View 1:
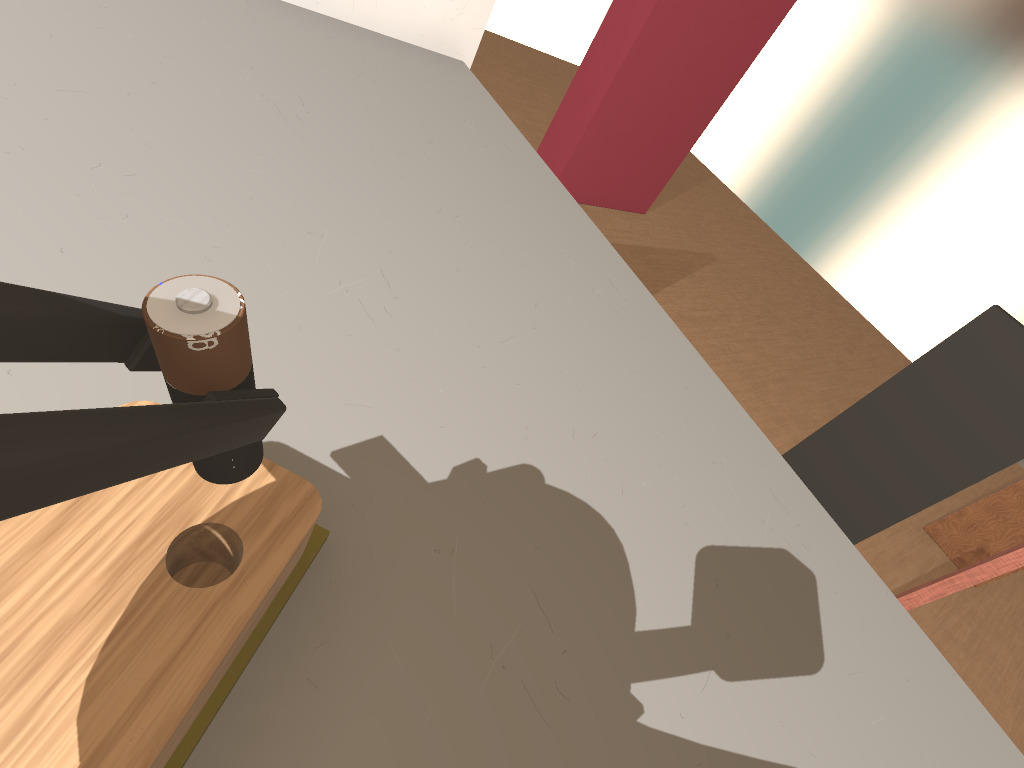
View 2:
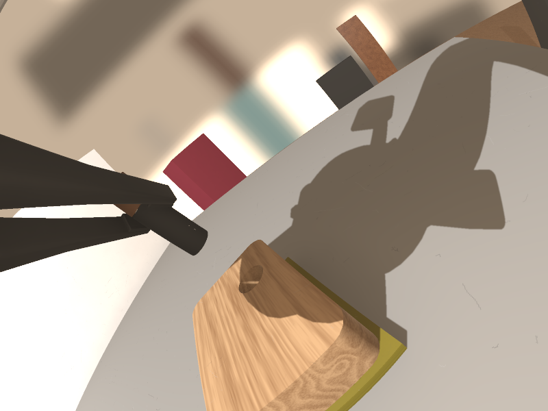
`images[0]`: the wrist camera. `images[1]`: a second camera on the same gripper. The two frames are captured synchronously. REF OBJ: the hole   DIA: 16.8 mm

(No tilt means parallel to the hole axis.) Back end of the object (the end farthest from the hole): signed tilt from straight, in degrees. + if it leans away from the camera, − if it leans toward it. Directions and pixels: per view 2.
-7°

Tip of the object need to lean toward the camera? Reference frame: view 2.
Yes

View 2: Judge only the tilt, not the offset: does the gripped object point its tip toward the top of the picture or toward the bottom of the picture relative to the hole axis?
Up

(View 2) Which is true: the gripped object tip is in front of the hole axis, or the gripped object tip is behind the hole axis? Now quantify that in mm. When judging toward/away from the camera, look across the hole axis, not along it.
Behind, 10.8 mm

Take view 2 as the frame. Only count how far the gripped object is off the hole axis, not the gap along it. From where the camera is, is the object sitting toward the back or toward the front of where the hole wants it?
back
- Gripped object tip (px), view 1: (229, 456)
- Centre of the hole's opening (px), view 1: (205, 554)
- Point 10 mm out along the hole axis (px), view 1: (208, 536)
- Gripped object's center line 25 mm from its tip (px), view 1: (215, 394)
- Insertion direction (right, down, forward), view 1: [-0.43, 0.64, 0.64]
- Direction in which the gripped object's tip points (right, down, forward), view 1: [-0.29, 0.60, 0.75]
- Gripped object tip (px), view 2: (199, 243)
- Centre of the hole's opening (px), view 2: (250, 278)
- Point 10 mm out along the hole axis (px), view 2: (235, 267)
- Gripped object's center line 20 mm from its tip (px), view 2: (166, 221)
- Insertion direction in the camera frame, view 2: [0.67, 0.66, 0.34]
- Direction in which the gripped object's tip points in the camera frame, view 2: [0.68, 0.55, 0.48]
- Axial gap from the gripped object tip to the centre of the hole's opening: 28.3 mm
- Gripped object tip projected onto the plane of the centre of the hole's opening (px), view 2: (240, 276)
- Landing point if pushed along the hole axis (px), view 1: (220, 514)

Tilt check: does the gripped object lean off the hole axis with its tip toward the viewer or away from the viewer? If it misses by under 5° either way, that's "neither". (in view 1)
neither

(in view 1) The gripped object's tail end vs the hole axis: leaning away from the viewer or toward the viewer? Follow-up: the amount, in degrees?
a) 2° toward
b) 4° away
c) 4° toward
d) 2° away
c
